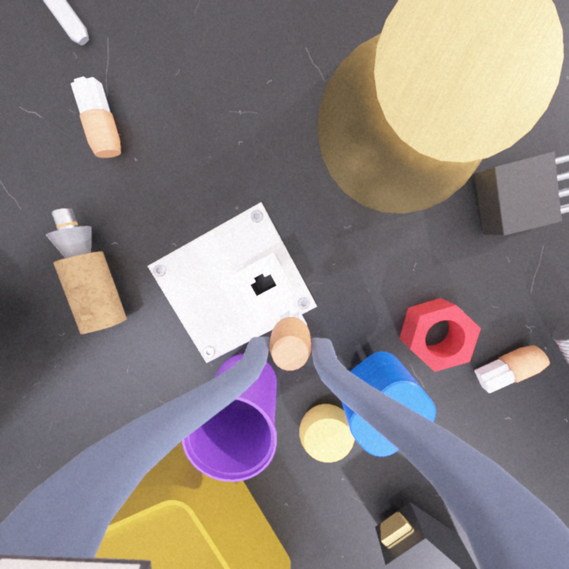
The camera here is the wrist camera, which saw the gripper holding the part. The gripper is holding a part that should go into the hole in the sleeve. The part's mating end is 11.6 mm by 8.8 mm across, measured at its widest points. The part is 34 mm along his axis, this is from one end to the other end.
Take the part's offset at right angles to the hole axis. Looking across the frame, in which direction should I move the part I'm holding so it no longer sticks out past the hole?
To the left.
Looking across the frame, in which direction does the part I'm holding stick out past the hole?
To the right.
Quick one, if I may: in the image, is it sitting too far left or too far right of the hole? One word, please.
right
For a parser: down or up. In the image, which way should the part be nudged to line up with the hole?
up
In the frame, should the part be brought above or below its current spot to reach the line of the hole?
Above
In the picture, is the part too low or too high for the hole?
It's too low in the picture.
